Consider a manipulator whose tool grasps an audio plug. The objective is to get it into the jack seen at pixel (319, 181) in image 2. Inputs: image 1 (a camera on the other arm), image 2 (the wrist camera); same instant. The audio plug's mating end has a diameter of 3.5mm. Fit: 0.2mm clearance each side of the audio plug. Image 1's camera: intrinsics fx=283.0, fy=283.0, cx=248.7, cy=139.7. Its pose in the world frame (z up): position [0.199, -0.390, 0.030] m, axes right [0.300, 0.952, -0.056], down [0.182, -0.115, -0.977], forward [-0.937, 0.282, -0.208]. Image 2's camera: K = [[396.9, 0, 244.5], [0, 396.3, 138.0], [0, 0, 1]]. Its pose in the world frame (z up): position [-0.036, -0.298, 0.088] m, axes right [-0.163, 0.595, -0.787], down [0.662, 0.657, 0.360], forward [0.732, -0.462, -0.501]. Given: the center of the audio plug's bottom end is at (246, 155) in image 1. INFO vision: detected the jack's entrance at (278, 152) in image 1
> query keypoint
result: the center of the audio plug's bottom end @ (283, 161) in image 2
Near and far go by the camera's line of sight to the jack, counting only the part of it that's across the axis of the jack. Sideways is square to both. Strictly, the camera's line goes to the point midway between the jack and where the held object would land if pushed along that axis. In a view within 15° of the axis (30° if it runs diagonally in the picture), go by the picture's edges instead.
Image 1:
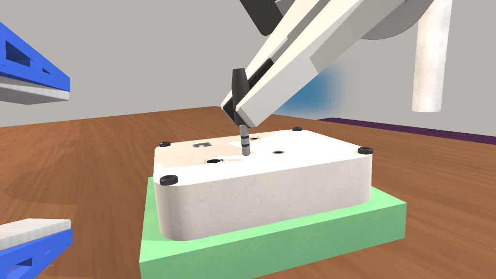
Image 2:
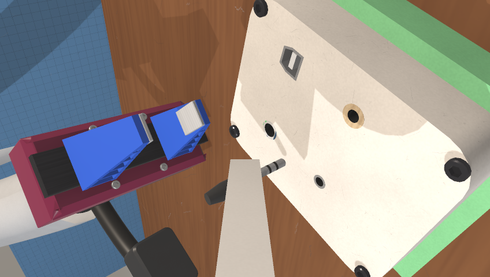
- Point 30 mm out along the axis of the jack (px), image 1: (276, 86)
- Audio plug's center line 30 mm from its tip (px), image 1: (240, 84)
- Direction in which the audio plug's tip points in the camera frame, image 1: [0.08, 0.97, 0.25]
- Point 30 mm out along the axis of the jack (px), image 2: (258, 218)
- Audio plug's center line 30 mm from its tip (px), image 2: (221, 192)
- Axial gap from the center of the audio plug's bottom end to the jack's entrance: 2 mm
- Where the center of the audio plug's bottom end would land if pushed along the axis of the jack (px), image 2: (287, 159)
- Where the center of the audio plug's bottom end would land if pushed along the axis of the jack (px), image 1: (246, 159)
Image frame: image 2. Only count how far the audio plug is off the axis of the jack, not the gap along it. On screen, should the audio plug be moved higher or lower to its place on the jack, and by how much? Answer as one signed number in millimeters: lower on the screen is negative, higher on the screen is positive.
-14 mm
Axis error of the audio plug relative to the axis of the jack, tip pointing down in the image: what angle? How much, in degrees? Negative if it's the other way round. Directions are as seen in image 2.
1
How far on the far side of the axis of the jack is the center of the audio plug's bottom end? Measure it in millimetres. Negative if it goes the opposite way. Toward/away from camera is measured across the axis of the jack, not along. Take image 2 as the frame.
11
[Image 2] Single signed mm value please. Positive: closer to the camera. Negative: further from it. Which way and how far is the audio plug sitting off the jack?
-11
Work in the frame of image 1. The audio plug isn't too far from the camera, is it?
No, it isn't.
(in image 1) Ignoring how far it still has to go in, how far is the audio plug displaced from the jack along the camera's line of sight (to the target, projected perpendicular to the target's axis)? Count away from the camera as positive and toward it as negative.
-10 mm
